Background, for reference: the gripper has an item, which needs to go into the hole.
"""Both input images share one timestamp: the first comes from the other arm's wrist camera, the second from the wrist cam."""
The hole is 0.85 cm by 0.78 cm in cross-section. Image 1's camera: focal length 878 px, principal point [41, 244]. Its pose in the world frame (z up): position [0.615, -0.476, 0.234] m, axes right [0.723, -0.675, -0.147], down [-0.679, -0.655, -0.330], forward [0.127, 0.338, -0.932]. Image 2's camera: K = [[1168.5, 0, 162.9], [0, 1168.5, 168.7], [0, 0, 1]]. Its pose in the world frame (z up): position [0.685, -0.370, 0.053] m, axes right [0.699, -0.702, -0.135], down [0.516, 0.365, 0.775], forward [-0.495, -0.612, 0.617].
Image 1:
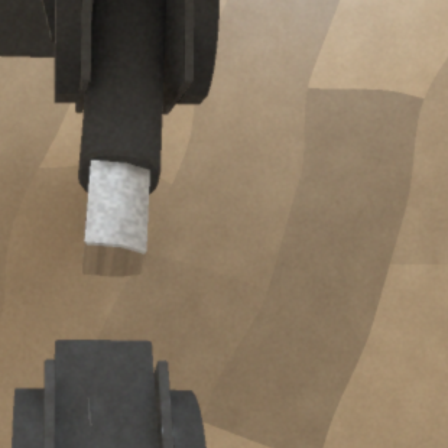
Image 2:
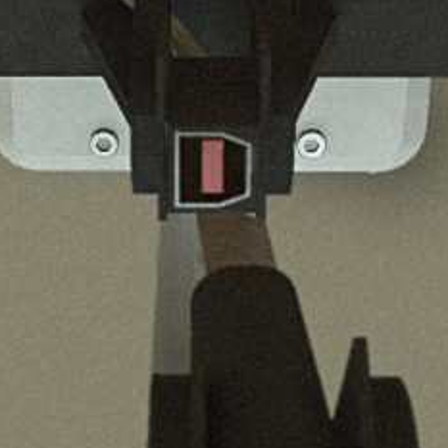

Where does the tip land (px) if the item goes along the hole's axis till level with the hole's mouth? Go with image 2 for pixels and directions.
[227, 196]
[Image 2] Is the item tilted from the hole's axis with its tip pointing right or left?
Left
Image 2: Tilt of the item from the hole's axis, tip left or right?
Left
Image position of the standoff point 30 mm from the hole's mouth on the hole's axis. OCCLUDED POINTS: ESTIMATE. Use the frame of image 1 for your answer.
[94, 159]
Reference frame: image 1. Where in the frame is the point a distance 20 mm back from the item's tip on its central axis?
[121, 128]
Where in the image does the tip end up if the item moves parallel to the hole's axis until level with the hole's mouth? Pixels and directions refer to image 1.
[117, 348]
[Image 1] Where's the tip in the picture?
[113, 262]
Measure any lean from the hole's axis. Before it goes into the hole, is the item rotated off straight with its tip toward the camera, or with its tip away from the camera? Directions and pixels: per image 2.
It's rotated with its tip toward the camera.
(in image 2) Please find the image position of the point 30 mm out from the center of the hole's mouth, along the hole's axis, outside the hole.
[216, 304]
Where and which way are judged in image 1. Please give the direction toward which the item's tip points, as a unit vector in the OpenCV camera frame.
[-0.09, 0.87, -0.49]
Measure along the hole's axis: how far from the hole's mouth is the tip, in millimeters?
11 mm
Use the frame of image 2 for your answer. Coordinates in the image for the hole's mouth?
[212, 169]
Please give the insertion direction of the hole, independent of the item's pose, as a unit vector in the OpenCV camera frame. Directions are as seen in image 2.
[0.03, -0.40, 0.91]
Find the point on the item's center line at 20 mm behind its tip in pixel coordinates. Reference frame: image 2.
[252, 359]
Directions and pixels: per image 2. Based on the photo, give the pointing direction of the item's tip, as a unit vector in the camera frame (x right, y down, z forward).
[-0.06, -0.47, 0.88]
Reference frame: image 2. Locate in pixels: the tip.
[229, 242]
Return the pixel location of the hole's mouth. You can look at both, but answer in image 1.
[100, 361]
